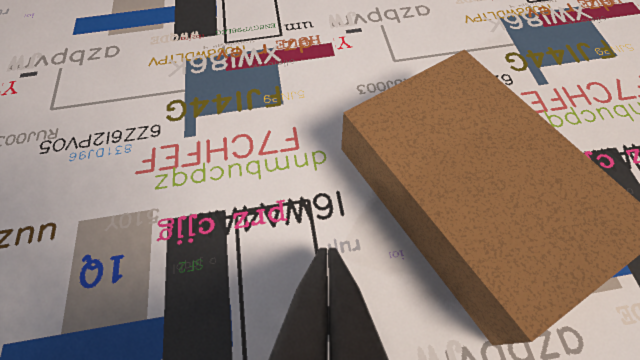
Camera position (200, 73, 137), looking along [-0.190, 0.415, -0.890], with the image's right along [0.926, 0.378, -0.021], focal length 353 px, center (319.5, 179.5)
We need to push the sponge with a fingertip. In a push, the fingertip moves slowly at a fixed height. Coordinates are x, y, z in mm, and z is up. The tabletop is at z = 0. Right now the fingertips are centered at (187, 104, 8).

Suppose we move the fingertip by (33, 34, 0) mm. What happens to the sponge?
It slides along with almost no turn.

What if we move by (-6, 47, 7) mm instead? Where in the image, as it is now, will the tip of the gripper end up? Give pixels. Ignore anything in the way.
(357, 142)

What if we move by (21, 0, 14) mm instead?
(389, 271)

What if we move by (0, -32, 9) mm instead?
(289, 346)
